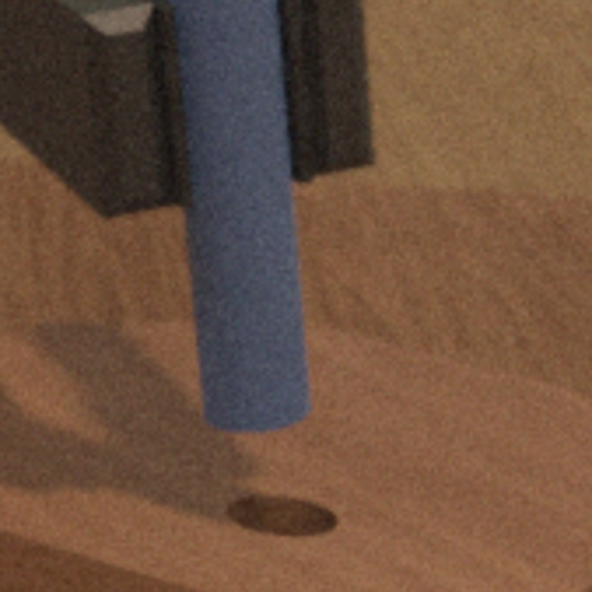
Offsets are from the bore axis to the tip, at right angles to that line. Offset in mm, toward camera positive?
1.6 mm
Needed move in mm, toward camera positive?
-1.6 mm
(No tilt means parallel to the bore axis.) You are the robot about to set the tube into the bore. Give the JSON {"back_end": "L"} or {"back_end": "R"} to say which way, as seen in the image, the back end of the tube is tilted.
{"back_end": "L"}
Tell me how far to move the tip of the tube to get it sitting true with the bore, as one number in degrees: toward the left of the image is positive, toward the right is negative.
11°
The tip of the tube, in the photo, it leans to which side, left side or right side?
right
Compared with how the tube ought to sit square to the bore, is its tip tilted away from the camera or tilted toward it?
Away from the camera
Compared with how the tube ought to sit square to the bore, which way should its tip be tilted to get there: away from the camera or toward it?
Toward it
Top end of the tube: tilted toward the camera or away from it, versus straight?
Toward
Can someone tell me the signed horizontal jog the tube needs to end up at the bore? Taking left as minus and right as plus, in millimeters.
+3.7 mm
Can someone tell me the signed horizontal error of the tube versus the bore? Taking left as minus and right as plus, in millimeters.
-3.7 mm
